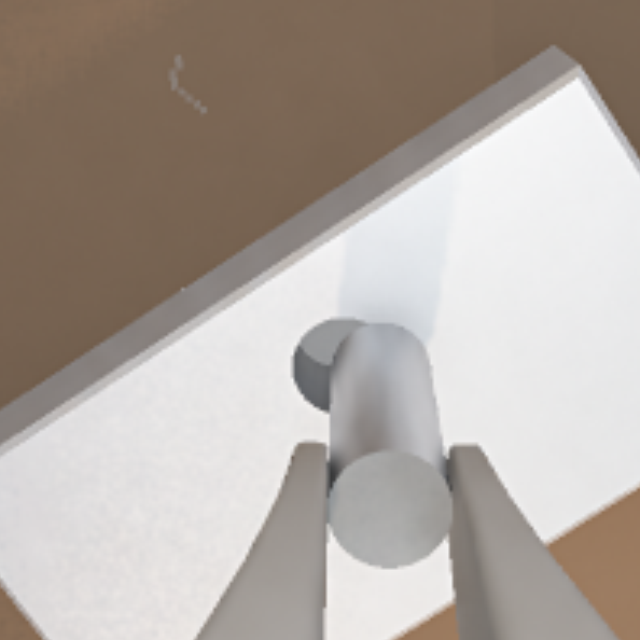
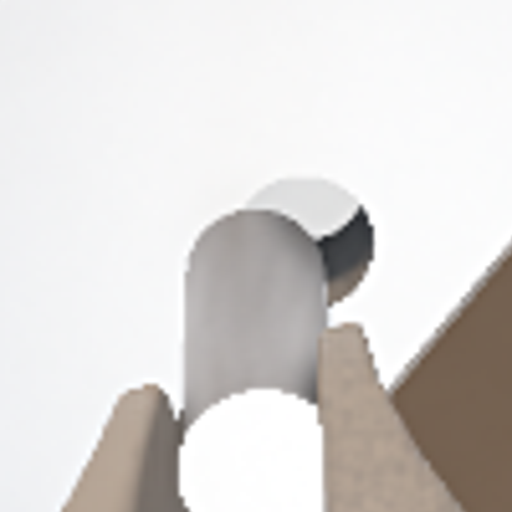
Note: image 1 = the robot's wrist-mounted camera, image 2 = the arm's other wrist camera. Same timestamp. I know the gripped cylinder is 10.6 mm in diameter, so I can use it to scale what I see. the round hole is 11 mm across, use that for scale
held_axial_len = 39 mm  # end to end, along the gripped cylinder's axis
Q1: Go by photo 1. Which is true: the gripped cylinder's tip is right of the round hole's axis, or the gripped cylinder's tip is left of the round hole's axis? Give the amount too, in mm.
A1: Right, 4.0 mm
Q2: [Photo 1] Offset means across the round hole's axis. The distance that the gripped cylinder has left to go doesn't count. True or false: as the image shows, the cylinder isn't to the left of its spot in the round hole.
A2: True
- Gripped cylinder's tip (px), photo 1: (381, 370)
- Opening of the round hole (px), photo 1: (342, 366)
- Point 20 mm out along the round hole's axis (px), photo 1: (347, 426)
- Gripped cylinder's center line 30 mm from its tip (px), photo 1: (387, 470)
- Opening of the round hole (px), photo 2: (303, 244)
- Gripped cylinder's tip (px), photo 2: (255, 275)
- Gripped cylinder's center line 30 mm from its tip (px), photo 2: (260, 416)
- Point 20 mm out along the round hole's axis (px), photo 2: (306, 333)
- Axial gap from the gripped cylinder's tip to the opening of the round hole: 2.6 mm
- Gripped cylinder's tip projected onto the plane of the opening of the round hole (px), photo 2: (255, 264)
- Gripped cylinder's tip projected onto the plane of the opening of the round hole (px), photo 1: (380, 363)
